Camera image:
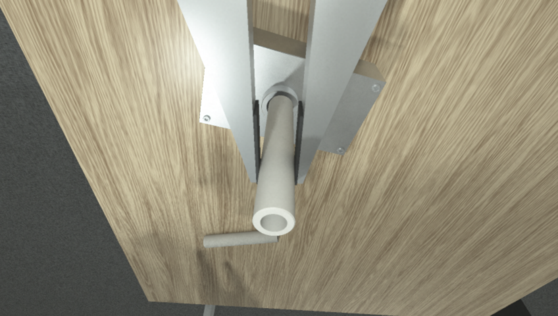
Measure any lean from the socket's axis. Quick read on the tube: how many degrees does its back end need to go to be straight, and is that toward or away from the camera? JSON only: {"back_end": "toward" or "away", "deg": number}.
{"back_end": "away", "deg": 4}
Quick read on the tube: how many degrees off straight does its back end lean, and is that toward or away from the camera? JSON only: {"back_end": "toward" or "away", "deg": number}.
{"back_end": "toward", "deg": 4}
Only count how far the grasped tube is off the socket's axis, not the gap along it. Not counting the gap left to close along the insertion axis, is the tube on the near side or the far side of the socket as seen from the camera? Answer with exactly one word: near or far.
near
